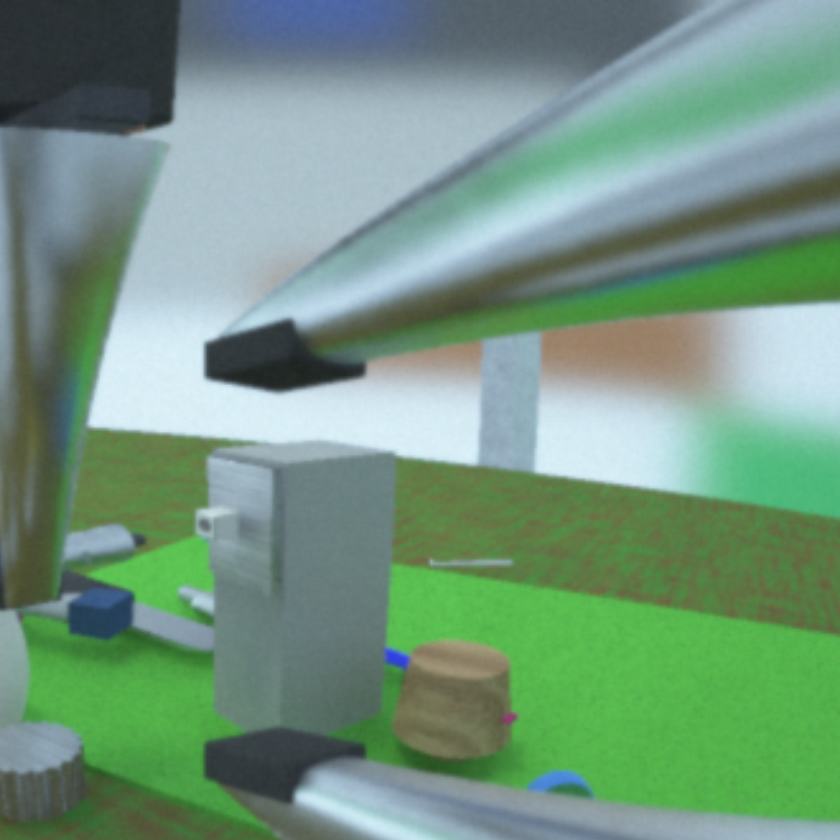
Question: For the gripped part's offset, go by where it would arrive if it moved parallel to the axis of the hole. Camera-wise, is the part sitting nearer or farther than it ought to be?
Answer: farther

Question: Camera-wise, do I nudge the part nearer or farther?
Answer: nearer

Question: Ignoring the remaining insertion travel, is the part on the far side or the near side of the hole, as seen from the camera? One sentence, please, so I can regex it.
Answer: It is on the far side.
